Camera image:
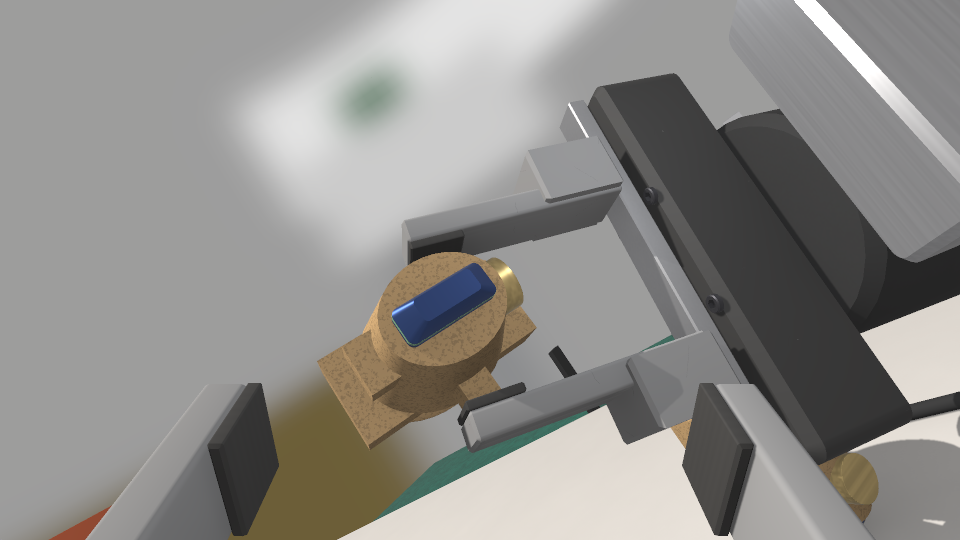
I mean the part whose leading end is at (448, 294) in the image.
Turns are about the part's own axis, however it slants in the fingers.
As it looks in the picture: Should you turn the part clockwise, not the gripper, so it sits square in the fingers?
Yes
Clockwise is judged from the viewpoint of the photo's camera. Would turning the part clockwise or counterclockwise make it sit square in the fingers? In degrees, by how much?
16 degrees clockwise
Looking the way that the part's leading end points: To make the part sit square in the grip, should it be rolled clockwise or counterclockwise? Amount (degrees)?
16 degrees counterclockwise
